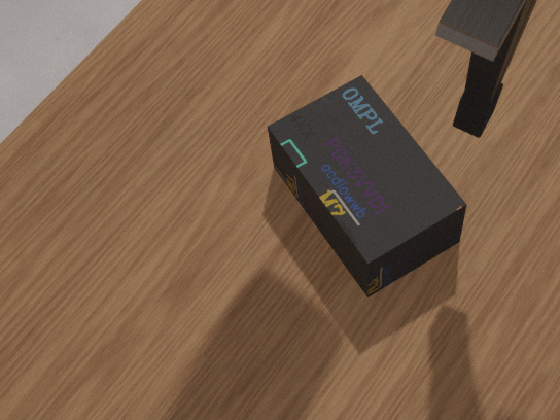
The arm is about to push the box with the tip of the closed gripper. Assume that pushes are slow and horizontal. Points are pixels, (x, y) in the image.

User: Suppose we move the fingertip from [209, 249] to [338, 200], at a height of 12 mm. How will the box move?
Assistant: It slides along with almost no turn.
